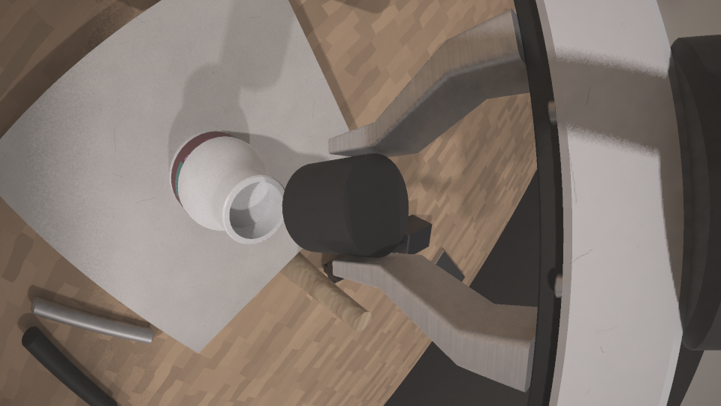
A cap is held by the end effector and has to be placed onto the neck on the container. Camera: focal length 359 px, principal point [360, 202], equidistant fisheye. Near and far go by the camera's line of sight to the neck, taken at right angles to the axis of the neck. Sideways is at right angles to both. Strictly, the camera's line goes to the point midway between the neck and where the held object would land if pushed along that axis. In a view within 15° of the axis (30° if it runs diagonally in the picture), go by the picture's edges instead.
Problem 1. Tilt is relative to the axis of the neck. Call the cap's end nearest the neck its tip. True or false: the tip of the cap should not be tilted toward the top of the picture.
False
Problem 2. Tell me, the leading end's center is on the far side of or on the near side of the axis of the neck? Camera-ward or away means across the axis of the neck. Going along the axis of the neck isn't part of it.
Far side
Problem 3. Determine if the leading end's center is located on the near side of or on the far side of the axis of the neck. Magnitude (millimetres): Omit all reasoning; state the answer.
12.3 mm to the far side
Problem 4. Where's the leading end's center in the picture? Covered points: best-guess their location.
[317, 207]
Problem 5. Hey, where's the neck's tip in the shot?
[257, 211]
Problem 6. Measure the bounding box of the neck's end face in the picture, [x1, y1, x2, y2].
[224, 176, 287, 243]
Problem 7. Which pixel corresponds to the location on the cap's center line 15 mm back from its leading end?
[348, 206]
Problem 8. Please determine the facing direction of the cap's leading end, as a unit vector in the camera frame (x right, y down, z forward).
[-0.75, 0.03, 0.66]
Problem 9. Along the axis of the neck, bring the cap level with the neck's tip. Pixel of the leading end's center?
[299, 196]
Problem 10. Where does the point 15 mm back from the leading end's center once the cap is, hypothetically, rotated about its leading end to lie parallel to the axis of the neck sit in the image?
[344, 223]
